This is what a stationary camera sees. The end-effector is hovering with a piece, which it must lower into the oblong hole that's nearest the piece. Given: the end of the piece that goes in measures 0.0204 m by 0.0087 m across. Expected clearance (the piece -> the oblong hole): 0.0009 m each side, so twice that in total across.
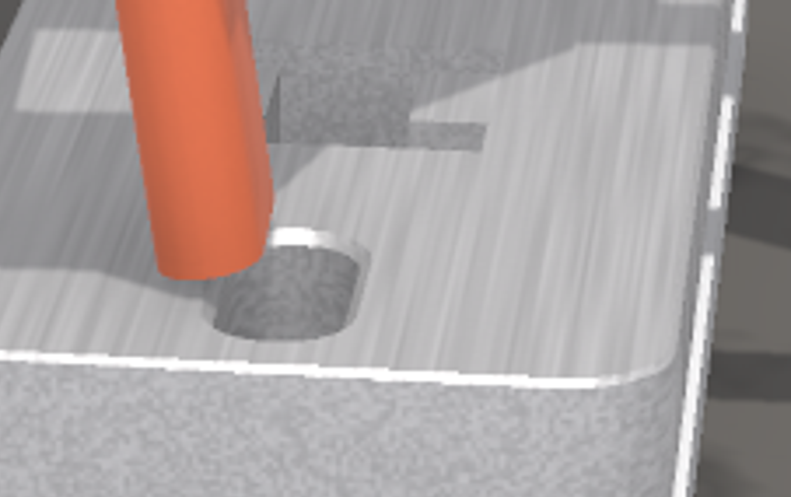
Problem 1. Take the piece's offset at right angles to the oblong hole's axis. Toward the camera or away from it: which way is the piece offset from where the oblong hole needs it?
Away
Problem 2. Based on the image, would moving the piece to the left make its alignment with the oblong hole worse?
Yes
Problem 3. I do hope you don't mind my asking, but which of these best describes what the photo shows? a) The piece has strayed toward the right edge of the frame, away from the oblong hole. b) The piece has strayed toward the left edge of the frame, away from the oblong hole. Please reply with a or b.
b
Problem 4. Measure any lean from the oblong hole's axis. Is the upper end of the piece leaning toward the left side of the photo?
Yes
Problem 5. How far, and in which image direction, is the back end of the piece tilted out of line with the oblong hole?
9° to the left
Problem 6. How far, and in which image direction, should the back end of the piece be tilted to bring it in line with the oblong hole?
9° to the right
